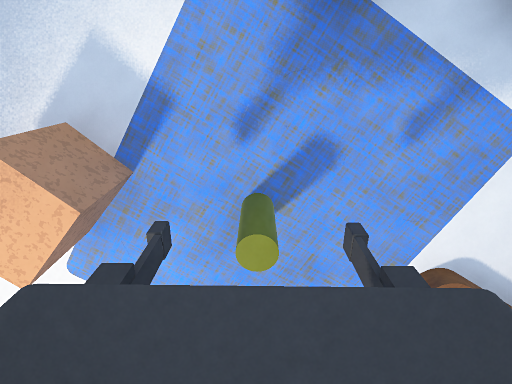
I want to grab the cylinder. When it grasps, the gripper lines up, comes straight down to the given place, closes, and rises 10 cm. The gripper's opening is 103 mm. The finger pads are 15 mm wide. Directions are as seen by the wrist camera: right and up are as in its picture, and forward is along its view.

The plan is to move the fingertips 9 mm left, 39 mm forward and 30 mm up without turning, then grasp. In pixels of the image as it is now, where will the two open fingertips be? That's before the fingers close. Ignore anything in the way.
(173, 184) and (315, 185)

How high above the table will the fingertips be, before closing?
24 mm

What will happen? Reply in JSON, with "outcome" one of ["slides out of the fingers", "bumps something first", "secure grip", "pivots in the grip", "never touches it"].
{"outcome": "never touches it"}

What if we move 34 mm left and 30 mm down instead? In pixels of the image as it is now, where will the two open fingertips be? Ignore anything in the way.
(113, 284) and (286, 286)
